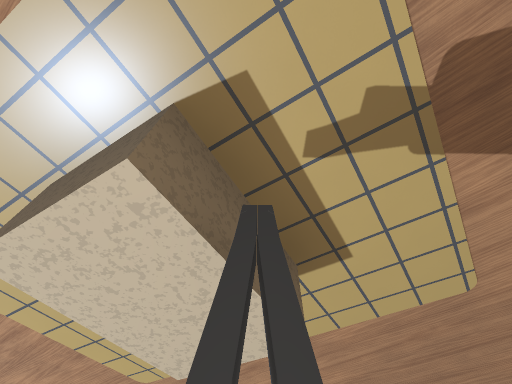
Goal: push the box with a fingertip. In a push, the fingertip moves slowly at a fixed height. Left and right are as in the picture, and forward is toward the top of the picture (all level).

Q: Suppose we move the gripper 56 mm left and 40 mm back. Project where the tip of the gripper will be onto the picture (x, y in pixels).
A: [143, 278]

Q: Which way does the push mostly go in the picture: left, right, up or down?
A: left

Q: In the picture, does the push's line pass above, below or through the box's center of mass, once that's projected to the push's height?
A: Above it

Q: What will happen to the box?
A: It slides, and turns counterclockwise by about 20° (seen from above).
